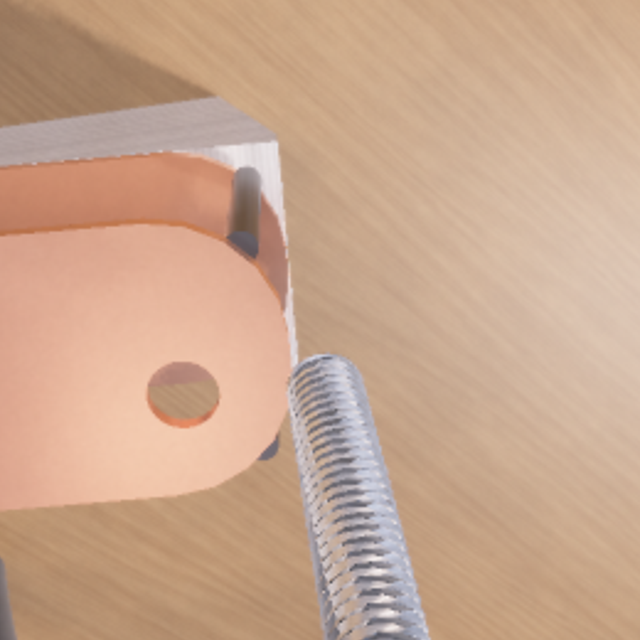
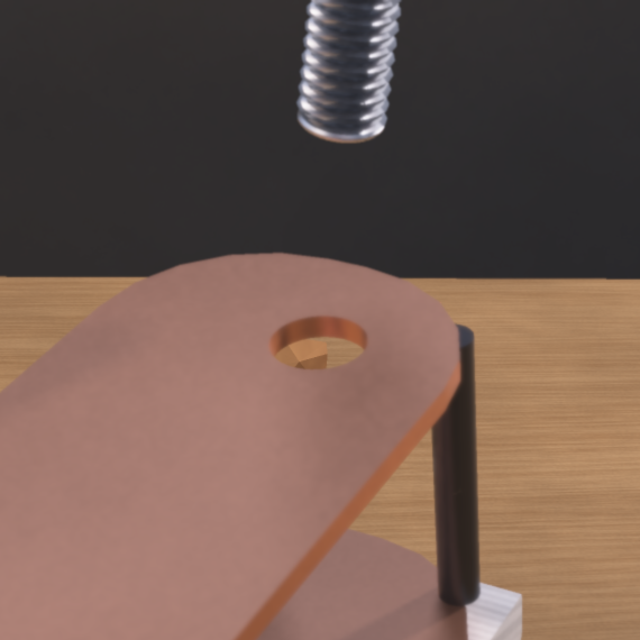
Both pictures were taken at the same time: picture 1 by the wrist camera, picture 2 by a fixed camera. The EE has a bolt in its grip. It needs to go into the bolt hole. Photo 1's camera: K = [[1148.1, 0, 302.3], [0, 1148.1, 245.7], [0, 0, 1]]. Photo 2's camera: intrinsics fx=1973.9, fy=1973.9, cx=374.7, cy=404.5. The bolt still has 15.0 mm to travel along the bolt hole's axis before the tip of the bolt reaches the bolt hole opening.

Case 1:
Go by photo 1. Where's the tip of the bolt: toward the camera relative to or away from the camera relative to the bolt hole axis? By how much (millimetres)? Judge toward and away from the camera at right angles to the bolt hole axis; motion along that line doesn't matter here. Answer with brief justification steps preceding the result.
Photo 1: tip at (323, 383), bolt hole at (182, 395)
Photo 2: tip at (340, 123), bolt hole at (318, 342)
Let g be the gap along the axis, d the offset away from photo 1's camera, and s the offset to the right in photo 1
s ≈ 18.8 mm
In photo 1 it looks -4.3 mm out along the axis: 0.44 g + 0.89 d - 0.12 s = -4.3
In photo 2 it looks 23.8 mm out along the axis: 0.84 g - 0.34 d + 0.42 s = 23.8
Solving: g = 15.0 mm, d = -9.7 mm
So: 9.7 mm toward

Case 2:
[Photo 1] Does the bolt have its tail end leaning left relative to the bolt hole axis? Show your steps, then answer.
Tip at (323, 383)
30 mm back along its center line: (356, 542)
If it were straight, that would be at (335, 508)
The difference has a component of 24.1 px right
At about 9.63 px/mm, that's 24.1 / 9.63 = 2.5 mm
Its tail end leans asin(2.5 / 30) = 5° that way, so its tip points left
So: No

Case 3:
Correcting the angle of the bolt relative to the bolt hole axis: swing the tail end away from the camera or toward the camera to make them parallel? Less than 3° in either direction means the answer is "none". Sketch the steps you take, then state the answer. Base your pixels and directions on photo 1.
If it were straight, the bolt would be seen about 25° from end-on
It's seen about 34° from end-on
Its tail end leans 34 - 25 = 9° away from the camera, so its tip points toward the camera
So: Toward
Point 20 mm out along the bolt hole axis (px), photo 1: (170, 465)
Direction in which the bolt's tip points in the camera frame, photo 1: [-0.10, -0.45, 0.89]
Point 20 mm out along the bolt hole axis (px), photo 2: (305, 173)
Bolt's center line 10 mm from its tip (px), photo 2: (350, 39)
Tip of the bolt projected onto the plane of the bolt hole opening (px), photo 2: (348, 241)
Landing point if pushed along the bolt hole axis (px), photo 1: (319, 337)

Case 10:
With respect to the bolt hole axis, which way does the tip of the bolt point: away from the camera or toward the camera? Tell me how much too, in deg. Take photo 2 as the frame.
1° away

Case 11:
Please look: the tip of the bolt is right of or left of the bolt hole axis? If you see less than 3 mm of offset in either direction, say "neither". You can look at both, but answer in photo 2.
Right

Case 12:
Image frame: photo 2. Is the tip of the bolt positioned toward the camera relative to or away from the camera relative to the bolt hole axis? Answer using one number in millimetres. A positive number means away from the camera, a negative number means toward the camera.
20.8

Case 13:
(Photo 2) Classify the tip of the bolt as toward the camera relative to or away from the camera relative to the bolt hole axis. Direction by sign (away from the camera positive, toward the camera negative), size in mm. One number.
20.8
